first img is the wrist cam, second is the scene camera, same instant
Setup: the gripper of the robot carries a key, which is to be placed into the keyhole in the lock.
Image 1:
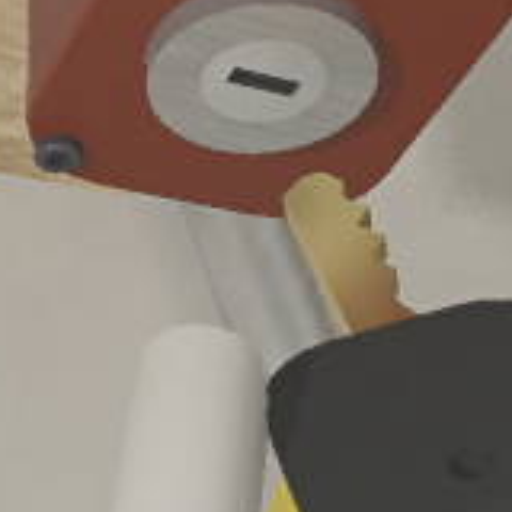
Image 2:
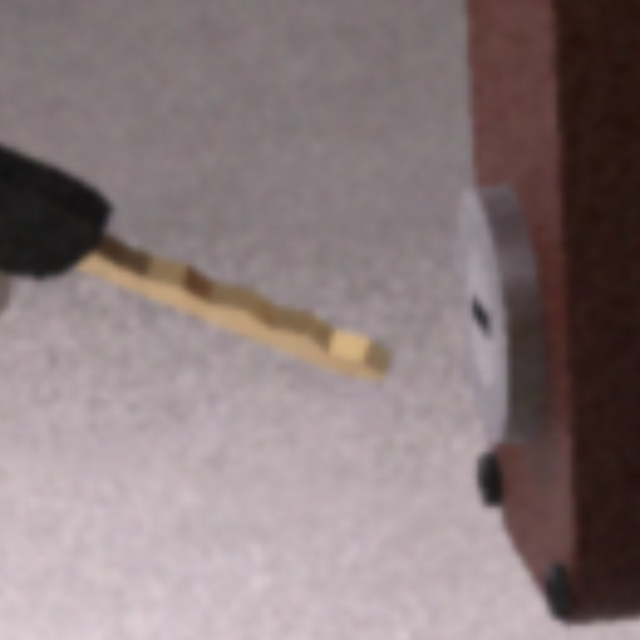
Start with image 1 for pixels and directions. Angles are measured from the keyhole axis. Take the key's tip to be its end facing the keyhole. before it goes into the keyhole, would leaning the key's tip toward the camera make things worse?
no
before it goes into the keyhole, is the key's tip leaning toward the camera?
no
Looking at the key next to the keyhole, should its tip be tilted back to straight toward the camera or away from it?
Its tip should be tilted back toward the camera.
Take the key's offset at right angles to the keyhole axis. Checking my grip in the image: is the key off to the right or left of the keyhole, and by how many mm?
Right, 4 mm
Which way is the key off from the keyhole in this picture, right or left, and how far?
Right, 4 mm
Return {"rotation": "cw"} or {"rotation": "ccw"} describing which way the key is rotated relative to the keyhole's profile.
{"rotation": "ccw"}
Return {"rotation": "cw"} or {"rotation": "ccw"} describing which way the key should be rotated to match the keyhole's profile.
{"rotation": "cw"}
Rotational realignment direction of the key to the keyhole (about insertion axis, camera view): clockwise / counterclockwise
clockwise
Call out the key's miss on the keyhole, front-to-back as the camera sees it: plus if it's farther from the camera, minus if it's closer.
+5 mm
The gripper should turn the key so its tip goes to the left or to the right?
So the tip goes to the right.
